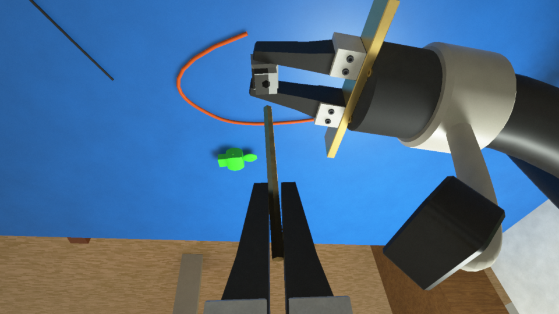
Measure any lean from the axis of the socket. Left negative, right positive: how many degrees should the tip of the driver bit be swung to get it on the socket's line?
-2°
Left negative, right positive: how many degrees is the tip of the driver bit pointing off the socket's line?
2°
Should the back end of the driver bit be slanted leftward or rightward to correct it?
It should be slanted rightward.
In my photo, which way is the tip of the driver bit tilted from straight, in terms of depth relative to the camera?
Toward the camera
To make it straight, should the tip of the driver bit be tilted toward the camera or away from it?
The tip should be tilted 4° away from the camera.
